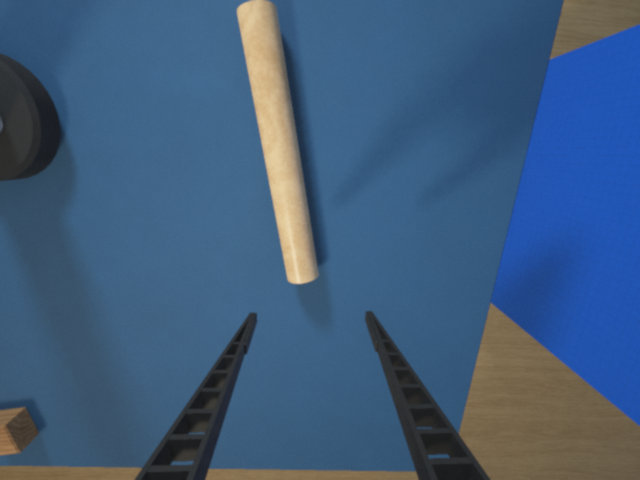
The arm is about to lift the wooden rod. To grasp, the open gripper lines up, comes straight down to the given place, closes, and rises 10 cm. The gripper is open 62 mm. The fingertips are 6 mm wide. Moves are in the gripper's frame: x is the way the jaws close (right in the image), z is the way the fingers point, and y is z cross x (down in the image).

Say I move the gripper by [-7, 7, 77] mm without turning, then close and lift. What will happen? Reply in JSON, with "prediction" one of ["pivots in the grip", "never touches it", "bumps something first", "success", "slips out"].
{"prediction": "success"}

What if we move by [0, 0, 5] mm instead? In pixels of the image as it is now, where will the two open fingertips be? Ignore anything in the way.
[258, 312] and [363, 311]

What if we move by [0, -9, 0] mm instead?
[256, 303] and [365, 302]
